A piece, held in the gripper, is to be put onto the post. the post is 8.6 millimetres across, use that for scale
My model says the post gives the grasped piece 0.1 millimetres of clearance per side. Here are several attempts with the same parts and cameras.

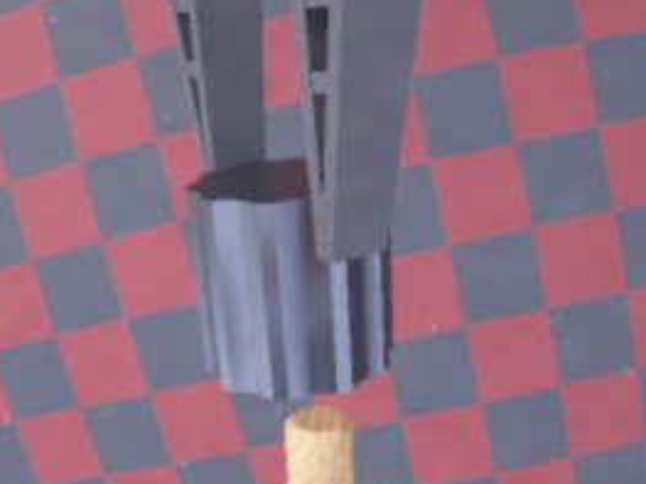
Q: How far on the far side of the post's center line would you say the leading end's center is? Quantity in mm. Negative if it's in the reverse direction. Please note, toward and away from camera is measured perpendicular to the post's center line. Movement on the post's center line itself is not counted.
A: 0.2
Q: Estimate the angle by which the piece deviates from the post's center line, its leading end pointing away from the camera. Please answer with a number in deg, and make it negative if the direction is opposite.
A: -3
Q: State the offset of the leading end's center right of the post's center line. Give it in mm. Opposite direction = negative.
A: -1.9
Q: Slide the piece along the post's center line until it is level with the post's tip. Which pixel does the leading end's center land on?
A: (303, 418)
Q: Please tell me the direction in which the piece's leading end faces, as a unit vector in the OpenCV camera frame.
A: [0.04, 0.92, 0.38]

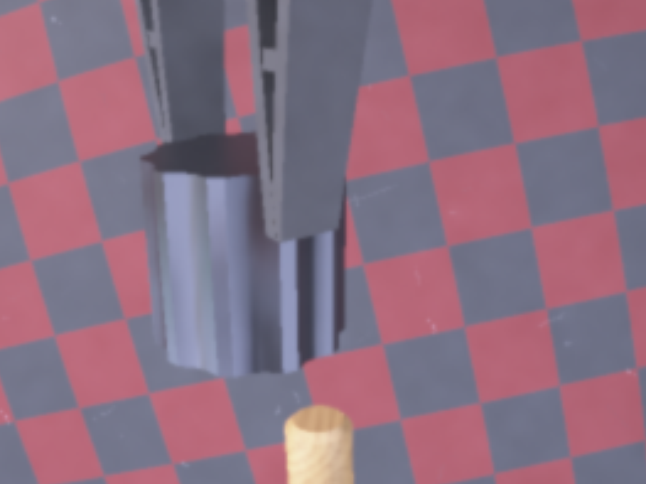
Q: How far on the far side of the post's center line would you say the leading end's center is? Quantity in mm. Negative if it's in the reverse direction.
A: 1.0
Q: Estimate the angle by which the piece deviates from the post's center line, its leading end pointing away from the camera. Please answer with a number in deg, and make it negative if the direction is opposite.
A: -1
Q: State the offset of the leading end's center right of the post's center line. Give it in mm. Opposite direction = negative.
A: -7.8
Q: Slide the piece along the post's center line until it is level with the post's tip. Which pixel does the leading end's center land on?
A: (256, 418)
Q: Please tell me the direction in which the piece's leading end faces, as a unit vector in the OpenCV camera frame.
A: [-0.01, 0.91, 0.41]

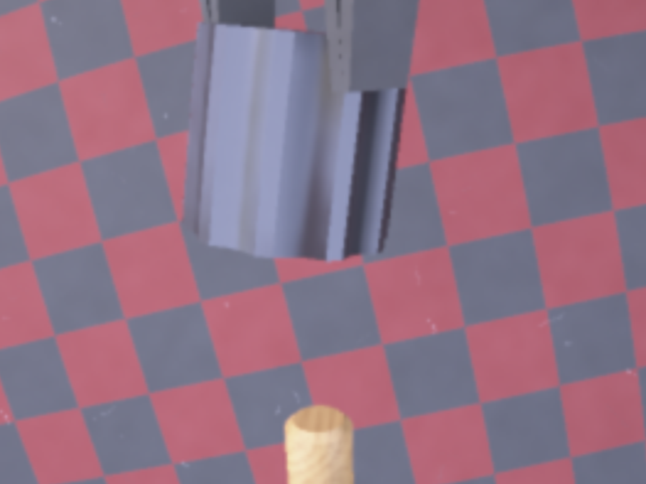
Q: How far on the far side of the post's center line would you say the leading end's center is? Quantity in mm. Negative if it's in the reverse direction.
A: -1.9
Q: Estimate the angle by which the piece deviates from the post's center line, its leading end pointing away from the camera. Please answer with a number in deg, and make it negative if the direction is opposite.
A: -5
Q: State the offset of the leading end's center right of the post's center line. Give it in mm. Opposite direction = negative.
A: -2.9
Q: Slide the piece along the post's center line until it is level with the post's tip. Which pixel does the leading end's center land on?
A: (295, 428)
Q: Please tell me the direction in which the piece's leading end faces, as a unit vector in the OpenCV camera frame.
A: [-0.12, 0.93, 0.33]

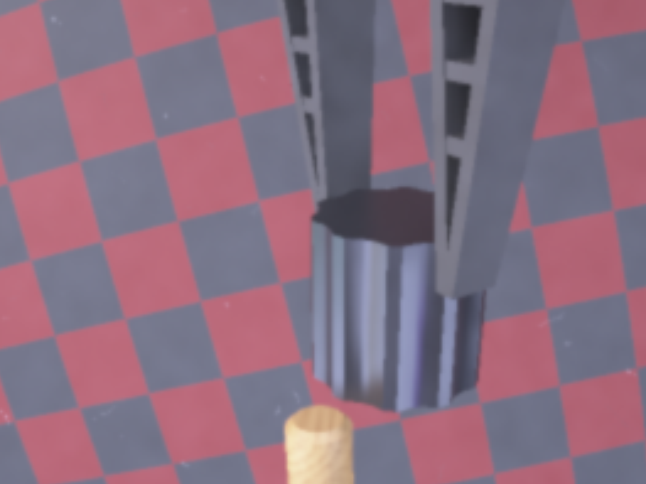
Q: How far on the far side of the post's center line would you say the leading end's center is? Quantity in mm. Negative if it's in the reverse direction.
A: 11.1
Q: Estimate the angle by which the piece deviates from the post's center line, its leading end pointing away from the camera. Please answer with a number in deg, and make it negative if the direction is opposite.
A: 1
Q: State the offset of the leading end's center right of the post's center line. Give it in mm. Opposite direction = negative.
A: 10.4
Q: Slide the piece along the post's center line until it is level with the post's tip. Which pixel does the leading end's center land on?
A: (396, 375)
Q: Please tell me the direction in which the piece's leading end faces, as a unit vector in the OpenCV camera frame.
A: [-0.01, 0.90, 0.44]

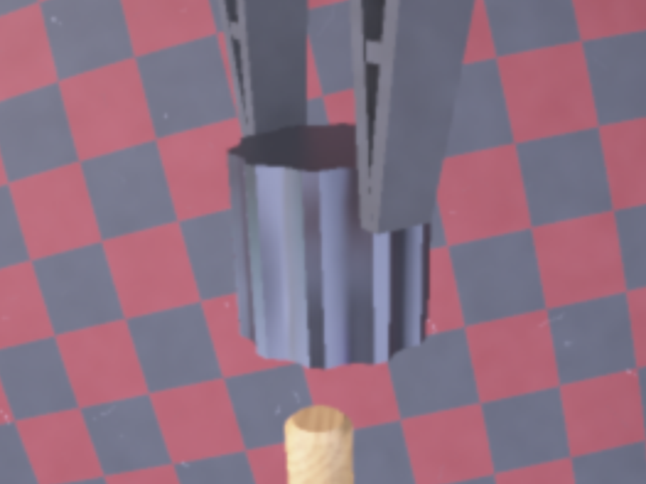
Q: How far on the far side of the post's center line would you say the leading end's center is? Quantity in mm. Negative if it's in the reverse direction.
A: 1.4
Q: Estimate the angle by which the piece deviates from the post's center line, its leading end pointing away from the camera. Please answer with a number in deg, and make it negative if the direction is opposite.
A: 0
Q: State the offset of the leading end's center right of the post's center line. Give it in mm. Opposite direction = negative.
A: 2.5
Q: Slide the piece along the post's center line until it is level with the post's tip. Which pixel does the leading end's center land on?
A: (337, 412)
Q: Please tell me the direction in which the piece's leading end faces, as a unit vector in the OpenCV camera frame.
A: [0.01, 0.90, 0.43]
